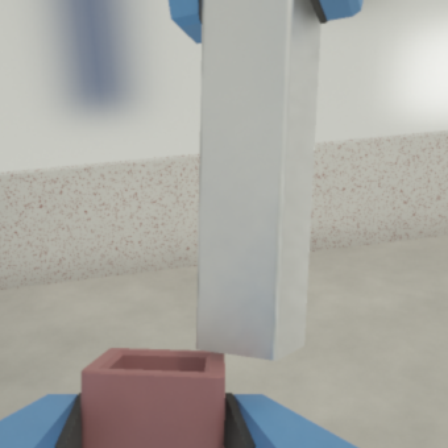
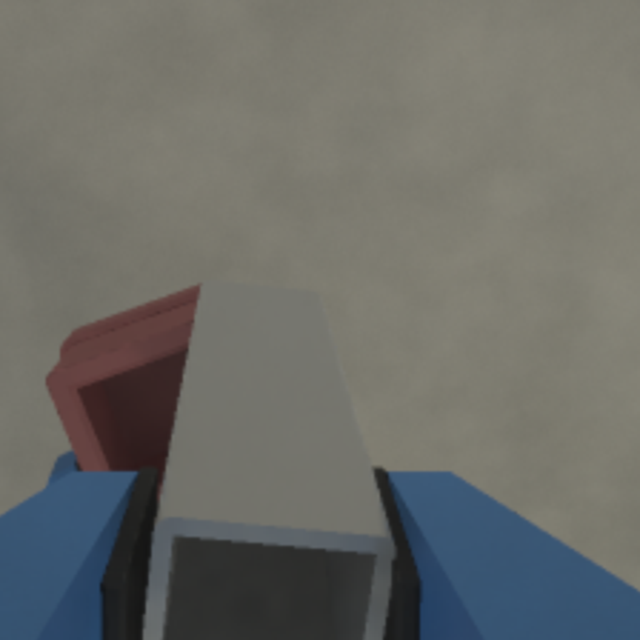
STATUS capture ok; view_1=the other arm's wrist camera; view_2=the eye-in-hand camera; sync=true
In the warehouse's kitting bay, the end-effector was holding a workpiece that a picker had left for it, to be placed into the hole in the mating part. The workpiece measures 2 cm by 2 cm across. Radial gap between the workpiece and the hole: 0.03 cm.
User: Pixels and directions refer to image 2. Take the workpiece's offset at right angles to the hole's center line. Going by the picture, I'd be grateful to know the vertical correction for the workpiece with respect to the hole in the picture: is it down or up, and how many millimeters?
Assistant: Down, 14.3 mm

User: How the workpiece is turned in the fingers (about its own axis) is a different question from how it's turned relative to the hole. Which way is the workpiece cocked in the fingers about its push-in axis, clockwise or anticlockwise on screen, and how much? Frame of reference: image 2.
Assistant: clockwise, 6°

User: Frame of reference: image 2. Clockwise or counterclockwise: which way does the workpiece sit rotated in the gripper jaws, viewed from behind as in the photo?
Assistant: Clockwise

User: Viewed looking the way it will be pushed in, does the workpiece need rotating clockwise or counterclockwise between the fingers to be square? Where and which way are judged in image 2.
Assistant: counterclockwise

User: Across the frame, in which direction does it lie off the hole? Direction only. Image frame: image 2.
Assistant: right

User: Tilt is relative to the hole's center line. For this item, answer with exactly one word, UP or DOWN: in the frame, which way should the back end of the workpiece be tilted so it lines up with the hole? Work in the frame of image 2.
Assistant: UP

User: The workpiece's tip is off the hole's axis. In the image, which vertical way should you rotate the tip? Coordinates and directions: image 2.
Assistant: Down

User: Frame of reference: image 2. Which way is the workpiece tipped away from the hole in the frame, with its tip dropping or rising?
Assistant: rising

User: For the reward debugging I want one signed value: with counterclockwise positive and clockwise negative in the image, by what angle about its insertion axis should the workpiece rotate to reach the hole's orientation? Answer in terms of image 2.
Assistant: 27°
